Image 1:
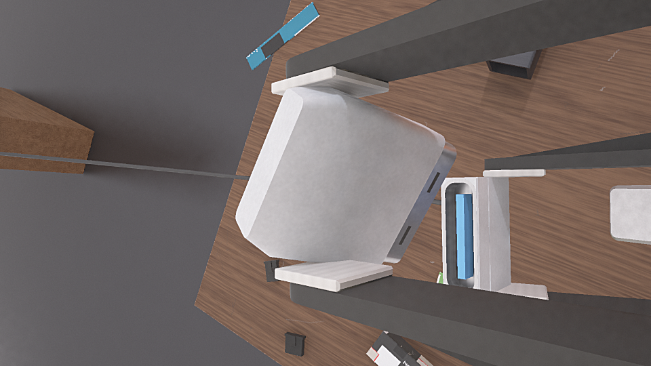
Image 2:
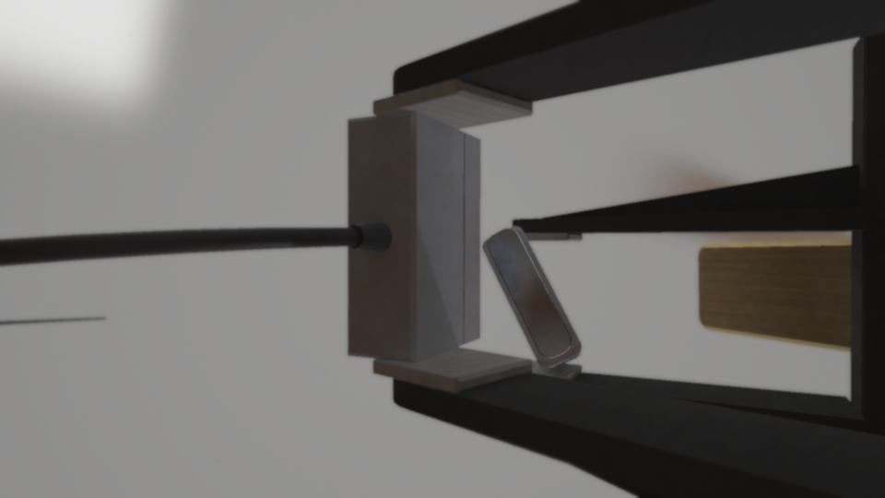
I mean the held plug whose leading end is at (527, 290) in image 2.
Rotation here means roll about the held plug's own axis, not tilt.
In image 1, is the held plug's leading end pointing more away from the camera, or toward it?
Away
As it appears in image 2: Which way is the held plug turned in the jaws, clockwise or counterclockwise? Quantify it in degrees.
27.5 deg counterclockwise
